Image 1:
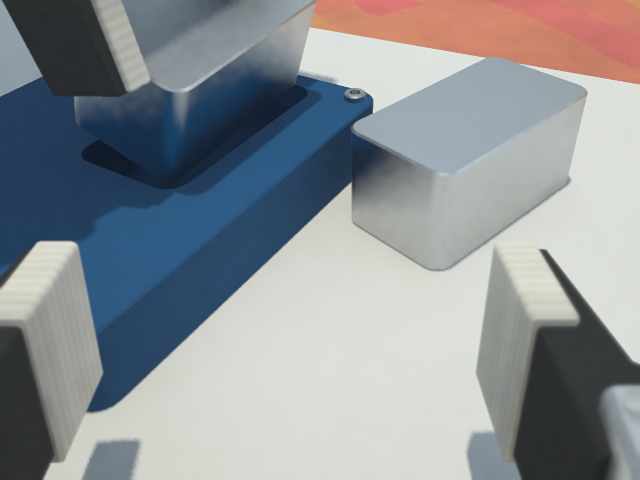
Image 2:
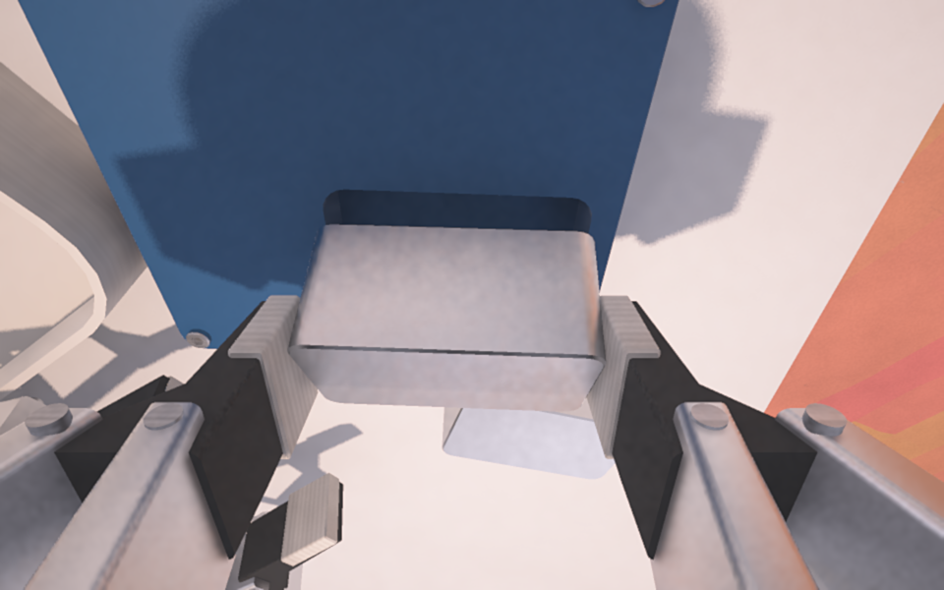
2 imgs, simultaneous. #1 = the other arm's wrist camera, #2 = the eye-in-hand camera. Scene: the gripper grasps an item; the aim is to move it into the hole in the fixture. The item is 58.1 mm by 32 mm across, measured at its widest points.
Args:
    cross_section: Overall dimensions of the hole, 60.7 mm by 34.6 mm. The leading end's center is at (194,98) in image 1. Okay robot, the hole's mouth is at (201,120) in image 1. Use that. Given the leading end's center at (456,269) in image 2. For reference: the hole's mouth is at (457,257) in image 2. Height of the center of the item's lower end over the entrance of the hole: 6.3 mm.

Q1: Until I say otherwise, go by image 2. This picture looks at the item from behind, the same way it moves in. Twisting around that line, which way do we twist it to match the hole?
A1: Clockwise.
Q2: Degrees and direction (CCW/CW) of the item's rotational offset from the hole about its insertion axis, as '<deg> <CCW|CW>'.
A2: 2.3 CCW
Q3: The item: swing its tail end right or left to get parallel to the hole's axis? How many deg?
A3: right, 1.3°
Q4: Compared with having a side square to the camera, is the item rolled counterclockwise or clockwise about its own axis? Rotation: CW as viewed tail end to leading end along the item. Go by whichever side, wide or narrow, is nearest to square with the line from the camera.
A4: counterclockwise
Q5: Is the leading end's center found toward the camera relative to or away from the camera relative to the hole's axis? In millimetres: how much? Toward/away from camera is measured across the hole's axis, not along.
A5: toward, 1.2 mm
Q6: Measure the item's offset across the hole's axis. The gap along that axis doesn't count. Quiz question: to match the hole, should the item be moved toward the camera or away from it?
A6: Away from it
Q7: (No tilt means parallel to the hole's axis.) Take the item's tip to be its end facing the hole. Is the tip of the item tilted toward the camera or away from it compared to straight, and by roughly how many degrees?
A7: Toward the camera, 19.4°
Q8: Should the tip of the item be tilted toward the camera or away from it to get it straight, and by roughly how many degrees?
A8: Away from the camera, 19.4°
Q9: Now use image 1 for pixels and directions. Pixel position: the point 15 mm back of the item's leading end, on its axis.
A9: (199,52)
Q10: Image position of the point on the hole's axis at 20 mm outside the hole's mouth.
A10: (189,50)
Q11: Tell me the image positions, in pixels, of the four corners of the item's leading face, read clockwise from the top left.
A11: (70,120), (213,29), (298,80), (170,185)
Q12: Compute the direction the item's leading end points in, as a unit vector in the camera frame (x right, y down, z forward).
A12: [-0.23, 0.61, 0.76]
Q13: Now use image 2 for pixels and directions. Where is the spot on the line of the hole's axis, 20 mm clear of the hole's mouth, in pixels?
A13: (454,313)
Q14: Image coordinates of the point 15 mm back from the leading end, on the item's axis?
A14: (452,327)
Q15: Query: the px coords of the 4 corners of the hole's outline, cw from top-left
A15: (318,188), (596,198), (570,313), (340,307)
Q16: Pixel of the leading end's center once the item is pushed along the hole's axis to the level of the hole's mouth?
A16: (457,253)
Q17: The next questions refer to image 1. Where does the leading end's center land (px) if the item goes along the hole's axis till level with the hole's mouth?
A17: (198,119)
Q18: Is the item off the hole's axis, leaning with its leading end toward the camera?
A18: no
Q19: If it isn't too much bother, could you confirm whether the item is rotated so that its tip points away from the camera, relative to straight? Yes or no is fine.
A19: Yes
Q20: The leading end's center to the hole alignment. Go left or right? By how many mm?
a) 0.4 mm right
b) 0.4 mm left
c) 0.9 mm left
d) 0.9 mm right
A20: d
